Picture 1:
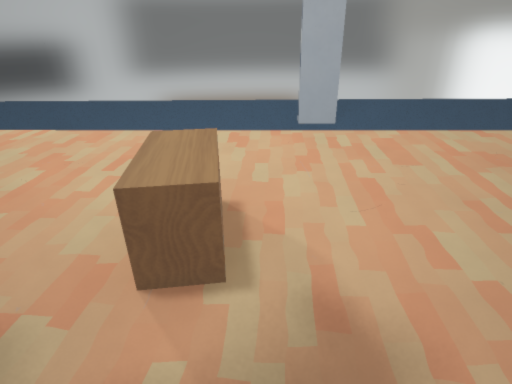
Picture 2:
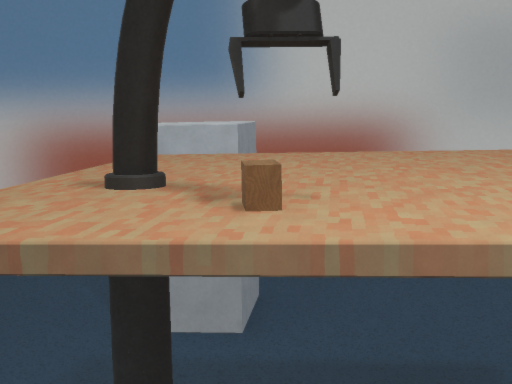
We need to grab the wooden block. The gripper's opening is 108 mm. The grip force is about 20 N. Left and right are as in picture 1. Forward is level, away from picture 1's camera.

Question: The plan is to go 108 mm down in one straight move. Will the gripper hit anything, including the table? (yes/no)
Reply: yes
